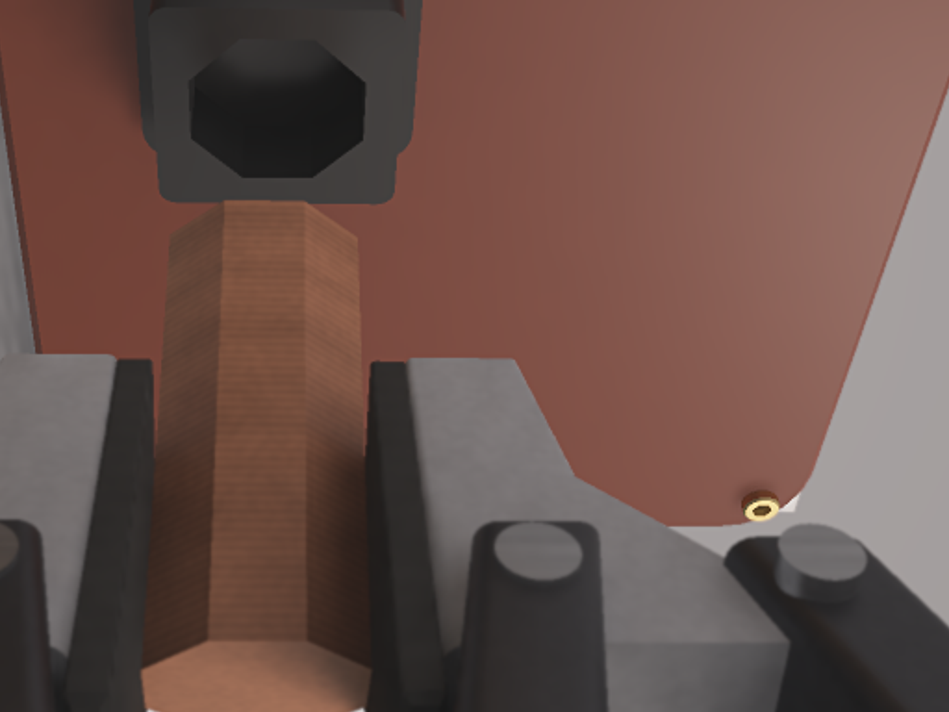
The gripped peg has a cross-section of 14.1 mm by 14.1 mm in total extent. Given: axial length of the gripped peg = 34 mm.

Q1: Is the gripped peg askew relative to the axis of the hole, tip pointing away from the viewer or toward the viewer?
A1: Toward
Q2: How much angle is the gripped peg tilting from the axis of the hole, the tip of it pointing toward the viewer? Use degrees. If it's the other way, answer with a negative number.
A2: 8.7
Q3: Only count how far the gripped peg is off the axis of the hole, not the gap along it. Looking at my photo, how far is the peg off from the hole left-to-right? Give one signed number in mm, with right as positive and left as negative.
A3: -1 mm
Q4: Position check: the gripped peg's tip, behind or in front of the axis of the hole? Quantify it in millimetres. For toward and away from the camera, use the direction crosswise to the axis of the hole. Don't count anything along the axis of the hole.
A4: Behind, 3 mm
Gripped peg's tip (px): [263, 259]
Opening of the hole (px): [277, 111]
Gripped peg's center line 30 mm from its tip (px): [257, 628]
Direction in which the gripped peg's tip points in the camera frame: [-0.03, -0.77, 0.64]
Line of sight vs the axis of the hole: 38.0°
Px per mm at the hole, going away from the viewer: 9.6
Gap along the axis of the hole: 15 mm
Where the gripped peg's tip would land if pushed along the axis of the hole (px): [266, 138]
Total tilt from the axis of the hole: 8.7°
